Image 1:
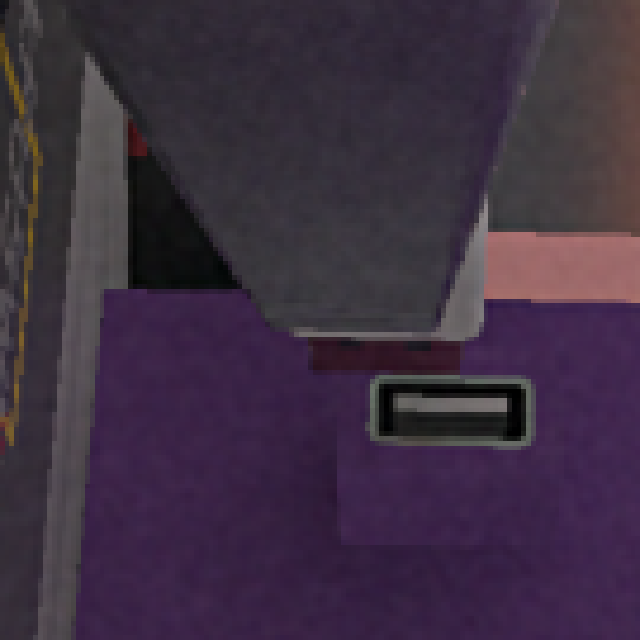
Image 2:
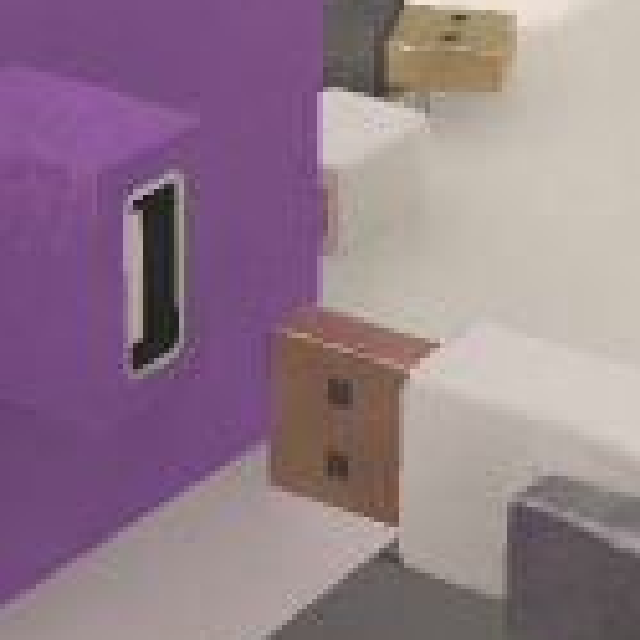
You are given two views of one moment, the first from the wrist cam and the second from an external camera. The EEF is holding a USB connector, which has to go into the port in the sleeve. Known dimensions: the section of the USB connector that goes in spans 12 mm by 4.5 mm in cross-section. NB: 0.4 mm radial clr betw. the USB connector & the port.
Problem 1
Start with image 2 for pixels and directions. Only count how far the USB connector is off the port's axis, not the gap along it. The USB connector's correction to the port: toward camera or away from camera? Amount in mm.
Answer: Toward camera, 2.6 mm.
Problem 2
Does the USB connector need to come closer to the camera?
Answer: Yes.
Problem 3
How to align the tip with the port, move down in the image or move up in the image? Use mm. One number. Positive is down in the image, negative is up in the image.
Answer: -4.7
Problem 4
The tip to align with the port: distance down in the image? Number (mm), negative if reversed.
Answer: -4.7
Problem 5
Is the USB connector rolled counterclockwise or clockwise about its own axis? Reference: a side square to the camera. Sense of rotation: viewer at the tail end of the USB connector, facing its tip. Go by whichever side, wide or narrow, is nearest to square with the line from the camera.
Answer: Counterclockwise
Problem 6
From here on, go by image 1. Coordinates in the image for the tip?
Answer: (386, 348)
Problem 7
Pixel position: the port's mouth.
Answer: (451, 410)
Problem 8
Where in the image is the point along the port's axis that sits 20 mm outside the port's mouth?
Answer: (455, 304)
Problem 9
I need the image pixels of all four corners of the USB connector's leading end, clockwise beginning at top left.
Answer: (313, 321), (461, 325), (460, 376), (311, 372)
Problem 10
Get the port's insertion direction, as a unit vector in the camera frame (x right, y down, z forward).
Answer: [-0.02, 0.38, 0.93]
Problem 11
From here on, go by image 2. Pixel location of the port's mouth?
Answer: (153, 276)
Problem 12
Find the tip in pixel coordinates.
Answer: (286, 393)
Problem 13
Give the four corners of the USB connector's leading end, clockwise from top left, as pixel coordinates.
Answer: (267, 324), (306, 300), (304, 460), (266, 485)
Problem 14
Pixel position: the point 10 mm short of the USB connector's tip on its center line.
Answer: (412, 434)
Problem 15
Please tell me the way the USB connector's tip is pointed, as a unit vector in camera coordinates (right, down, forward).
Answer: [-0.82, -0.25, 0.52]
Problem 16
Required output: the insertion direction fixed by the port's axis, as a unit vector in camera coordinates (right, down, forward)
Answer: [-0.80, -0.26, 0.54]
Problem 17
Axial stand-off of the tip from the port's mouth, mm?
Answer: 11.3 mm
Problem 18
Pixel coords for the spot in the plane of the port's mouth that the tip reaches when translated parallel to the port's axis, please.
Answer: (152, 349)
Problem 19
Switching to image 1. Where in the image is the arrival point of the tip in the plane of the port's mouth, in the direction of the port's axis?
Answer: (388, 406)
